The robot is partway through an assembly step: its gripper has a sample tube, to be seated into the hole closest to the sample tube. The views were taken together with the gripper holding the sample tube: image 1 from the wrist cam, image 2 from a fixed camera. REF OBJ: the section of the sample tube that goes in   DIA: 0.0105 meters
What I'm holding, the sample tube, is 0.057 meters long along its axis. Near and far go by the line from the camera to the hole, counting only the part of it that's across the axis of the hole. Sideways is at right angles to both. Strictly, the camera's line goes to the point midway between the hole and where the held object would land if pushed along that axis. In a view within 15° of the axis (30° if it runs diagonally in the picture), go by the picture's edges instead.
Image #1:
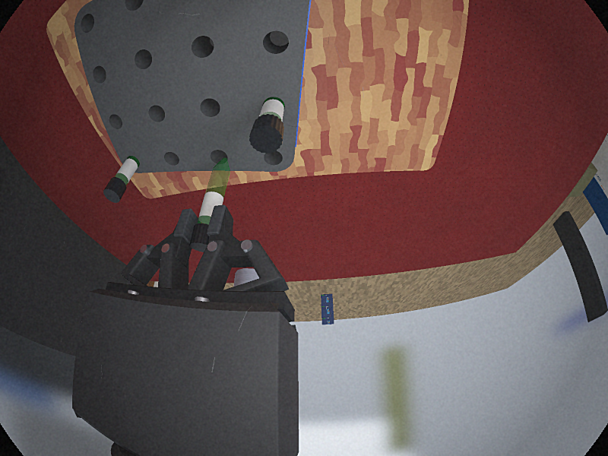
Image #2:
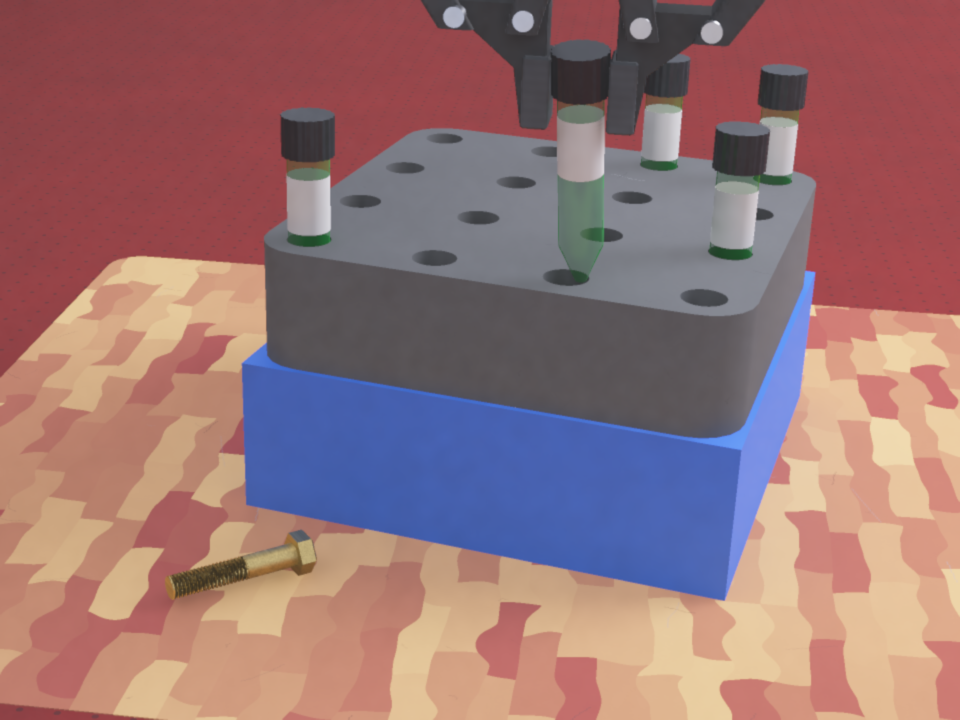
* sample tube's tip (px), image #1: [225, 159]
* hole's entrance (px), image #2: [566, 277]
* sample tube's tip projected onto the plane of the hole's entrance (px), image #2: [580, 281]
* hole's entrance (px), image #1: [218, 157]
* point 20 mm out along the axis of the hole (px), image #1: [209, 179]

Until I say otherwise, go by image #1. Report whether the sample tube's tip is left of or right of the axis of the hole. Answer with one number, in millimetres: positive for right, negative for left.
4.0

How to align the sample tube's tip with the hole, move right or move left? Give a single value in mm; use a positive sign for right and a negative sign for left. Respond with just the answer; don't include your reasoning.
-4.0
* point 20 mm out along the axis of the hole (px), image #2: [570, 197]
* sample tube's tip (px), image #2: [580, 279]
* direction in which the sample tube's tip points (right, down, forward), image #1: [0.02, -0.90, 0.44]
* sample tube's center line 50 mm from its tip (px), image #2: [580, 81]
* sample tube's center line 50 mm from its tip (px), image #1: [205, 234]

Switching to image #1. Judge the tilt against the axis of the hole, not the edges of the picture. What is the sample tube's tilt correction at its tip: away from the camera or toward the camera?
The tip needs 8° away from the camera.

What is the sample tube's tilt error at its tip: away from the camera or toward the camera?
The tip is off by 8° toward the camera.
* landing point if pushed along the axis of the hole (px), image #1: [225, 158]

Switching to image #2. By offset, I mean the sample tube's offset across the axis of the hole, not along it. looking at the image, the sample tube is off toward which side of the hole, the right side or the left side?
the right side
